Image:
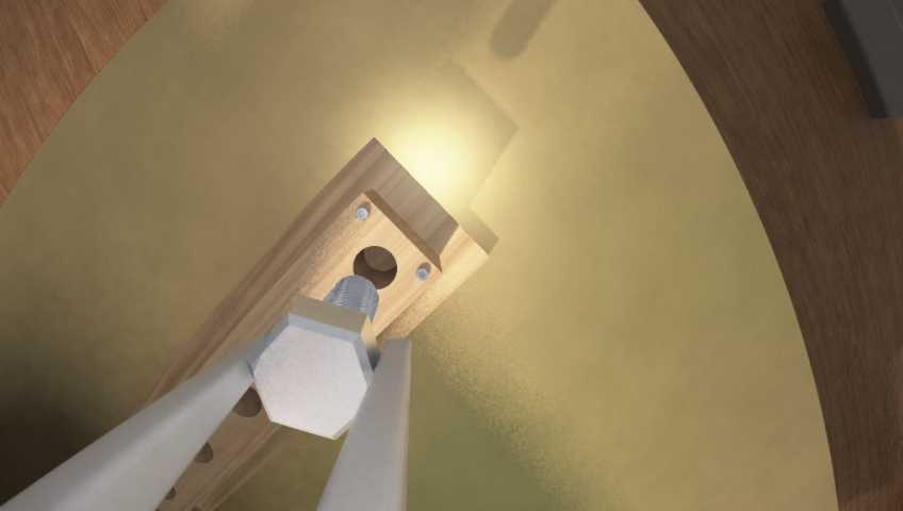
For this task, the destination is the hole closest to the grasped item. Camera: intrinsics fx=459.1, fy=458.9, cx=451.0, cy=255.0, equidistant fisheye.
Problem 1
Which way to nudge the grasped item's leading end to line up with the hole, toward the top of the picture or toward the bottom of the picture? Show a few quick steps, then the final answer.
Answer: Tip at [355, 297], hole at [374, 268]
Gap along the axis ≈ 26.7 mm
Pushed straight in, it lands at [365, 279]
Its miss has a component of 11.0 px toward the bottom of the picture
Scale that way ≈ 2.58 px/mm
Offset = 11.0 / 2.58 = 4.3 mm
Answer: Up
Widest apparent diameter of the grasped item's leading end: 45 px
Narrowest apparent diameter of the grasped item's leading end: 42 px
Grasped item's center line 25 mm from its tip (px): [342, 322]
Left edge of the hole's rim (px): [352, 268]
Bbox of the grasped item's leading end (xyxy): [333, 276, 377, 319]
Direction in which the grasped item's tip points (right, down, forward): [-0.06, -0.18, 0.98]
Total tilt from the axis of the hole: 0 degrees
